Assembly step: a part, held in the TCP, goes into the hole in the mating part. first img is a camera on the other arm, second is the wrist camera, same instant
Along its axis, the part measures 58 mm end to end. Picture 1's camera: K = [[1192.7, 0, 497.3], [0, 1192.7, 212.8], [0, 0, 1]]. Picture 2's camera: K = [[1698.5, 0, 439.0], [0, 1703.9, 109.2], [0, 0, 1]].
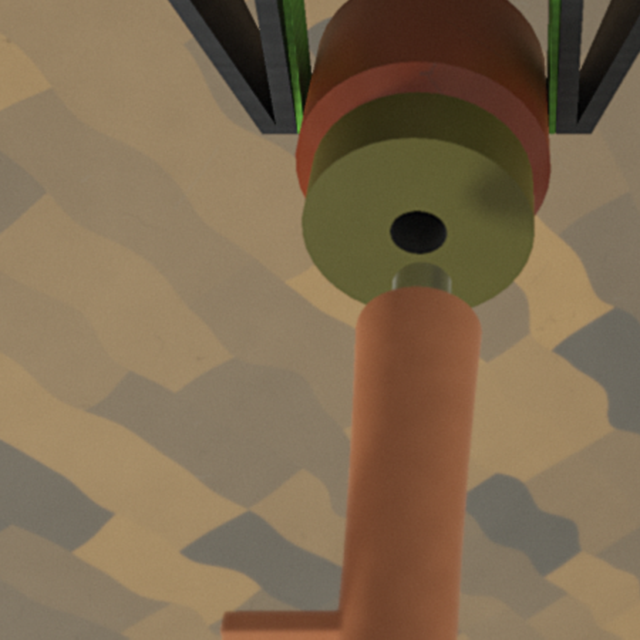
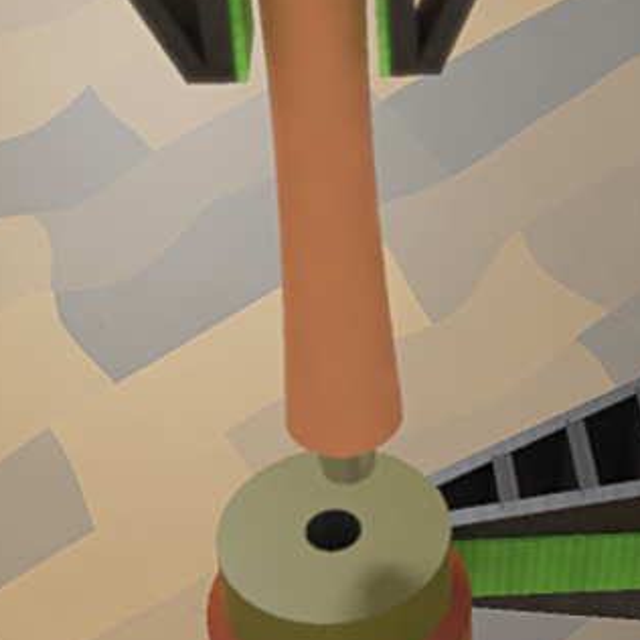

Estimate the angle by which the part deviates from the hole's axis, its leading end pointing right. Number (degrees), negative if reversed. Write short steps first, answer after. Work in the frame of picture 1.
Leading end at (422, 283)
20 mm back along its center line: (405, 517)
If it were straight, that would be at (405, 517)
The difference has a component of 0.0 px left
At about 17.25 px/mm, that's 0.0 / 17.25 = 0.0 mm
Its back end leans asin(0.0 / 20) = 0° that way
Final answer: 0
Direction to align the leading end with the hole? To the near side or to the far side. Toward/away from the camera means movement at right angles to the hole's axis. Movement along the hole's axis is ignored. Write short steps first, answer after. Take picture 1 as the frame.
Picture 1: leading end at (422, 283), hole at (418, 232)
Picture 2: leading end at (347, 465), hole at (333, 530)
Let g be the gap along the axis, d the offset away from picture 1's camera, and s the offset to the right in picture 1
s ≈ 0.6 mm
In picture 1 it looks 3.5 mm out along the axis: 0.65 g + 0.76 d = 3.5
In picture 2 it looks 1.5 mm across the axis (right is positive): -0.99 d - 0.12 s = 1.5
Solving: g = 7.2 mm, d = -1.6 mm
Final answer: Far side
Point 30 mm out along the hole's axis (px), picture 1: (391, 572)
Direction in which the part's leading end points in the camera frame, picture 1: [0.00, -0.63, 0.77]
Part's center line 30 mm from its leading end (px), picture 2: (321, 121)
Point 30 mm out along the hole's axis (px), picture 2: (306, 209)
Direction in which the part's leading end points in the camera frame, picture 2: [0.03, 0.84, 0.54]
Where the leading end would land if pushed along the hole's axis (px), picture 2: (353, 535)
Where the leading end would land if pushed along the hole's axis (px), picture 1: (427, 217)
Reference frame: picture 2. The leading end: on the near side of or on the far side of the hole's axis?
Near side
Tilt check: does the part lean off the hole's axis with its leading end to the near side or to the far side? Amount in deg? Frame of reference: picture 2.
0°
